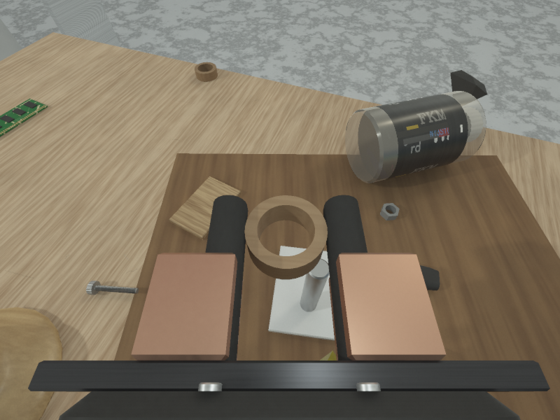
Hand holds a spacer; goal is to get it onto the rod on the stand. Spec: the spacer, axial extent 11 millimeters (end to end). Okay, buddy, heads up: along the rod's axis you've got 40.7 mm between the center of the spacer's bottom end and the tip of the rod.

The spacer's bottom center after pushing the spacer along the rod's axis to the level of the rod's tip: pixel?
(283, 282)
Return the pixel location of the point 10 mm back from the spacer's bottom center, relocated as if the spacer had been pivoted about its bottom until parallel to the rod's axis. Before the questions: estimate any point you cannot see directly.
(286, 229)
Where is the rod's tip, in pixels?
(319, 268)
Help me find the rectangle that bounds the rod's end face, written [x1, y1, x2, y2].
[309, 259, 328, 277]
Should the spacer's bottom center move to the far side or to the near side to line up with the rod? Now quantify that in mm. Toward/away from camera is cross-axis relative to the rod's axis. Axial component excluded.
11 mm to the far side
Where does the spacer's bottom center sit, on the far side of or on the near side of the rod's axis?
Near side
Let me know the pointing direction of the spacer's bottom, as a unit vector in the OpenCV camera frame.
[0.00, 0.53, 0.85]
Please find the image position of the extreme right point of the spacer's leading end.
(322, 250)
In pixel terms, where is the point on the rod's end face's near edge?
(317, 277)
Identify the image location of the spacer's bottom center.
(285, 243)
